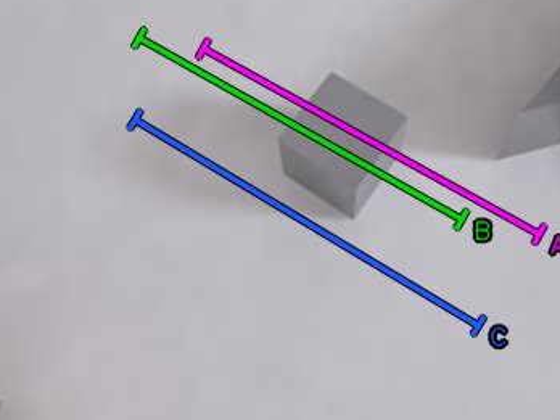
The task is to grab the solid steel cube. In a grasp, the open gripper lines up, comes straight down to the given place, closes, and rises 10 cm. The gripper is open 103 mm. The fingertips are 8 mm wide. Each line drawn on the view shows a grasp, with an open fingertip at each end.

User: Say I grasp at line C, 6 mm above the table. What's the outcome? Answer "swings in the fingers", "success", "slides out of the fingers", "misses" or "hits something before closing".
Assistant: misses
